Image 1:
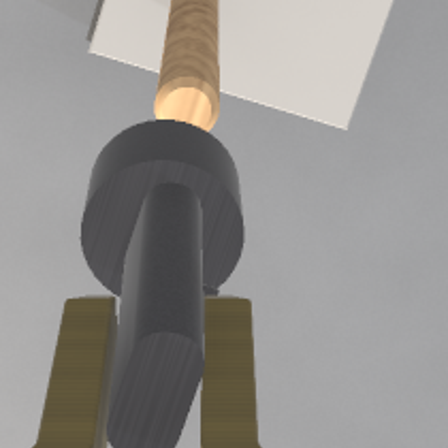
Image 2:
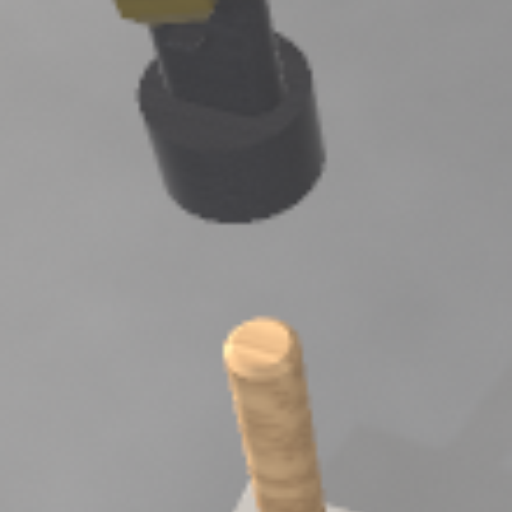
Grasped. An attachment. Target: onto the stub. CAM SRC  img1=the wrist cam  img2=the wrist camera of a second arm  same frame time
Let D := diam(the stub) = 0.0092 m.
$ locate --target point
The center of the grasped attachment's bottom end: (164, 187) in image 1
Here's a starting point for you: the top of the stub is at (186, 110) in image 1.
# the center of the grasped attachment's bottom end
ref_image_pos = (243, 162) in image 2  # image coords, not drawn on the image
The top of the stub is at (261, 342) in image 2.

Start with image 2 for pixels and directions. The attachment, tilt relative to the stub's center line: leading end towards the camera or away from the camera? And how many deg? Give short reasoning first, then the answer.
If it were straight, the attachment would be seen about 45° from end-on
It's seen about 44° from end-on
Its tail end leans 45 - 44 = 1° towards the camera, so its leading end points away from the camera
Final answer: away, 1 deg
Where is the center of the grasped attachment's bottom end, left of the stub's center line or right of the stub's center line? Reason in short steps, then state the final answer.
Leading end at (243, 162), stub at (261, 342)
Gap along the axis ≈ 27.9 mm
Pushed straight on, it lands at (272, 331)
Its miss has a component of 13.1 px right
Scale that way ≈ 8.5 px/mm
Offset = 13.1 / 8.5 = 1.5 mm
Final answer: right
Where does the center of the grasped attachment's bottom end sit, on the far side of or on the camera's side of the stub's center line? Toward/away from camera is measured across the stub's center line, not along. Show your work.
Image 2: leading end at (243, 162), stub at (261, 342)
Image 1: leading end at (164, 187), stub at (186, 110)
Let g be the gap along the axis, d the offset away from image 2's camera, and s the offset to the right in image 2
s ≈ 1.5 mm
In image 2 it looks 18.5 mm out along the axis: 0.62 g + 0.78 d - 0.01 s = 18.5
In image 1 it looks -1.9 mm across the axis (right is positive): -0.95 d - 0.32 s = -1.9
Solving: g = 28.0 mm, d = 1.5 mm
Final answer: far side
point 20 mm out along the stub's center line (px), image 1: (182, 169)
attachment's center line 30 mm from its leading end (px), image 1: (157, 350)
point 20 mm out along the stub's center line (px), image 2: (240, 227)
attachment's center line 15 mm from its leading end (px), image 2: (216, 51)
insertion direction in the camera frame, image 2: [0.00, 0.53, 0.85]
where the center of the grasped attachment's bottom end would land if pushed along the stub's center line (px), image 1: (173, 102)
